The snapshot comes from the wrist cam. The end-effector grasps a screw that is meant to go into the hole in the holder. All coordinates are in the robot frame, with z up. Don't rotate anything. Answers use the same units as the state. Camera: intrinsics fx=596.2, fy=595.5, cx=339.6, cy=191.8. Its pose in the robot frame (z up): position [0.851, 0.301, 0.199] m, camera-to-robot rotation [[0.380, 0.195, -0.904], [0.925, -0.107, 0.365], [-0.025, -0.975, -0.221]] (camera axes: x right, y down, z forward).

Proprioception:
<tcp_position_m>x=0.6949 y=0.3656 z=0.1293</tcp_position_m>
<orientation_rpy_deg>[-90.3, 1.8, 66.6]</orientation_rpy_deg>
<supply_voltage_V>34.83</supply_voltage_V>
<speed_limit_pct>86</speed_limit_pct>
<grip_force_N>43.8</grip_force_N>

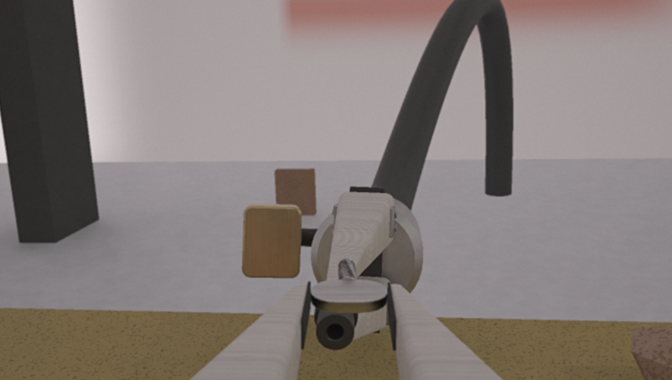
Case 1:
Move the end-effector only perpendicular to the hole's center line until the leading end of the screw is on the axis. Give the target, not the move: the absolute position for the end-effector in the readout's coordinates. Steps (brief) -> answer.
Now at x=0.6949 y=0.3656 z=0.1293
Move by x=-0.0019 y=-0.0046 z=-0.0296
x: 0.6949 - 0.0019 = 0.6930
y: 0.3656 - 0.0046 = 0.3610
z: 0.1293 - 0.0296 = 0.0997
Answer: x=0.6930 y=0.3610 z=0.0997
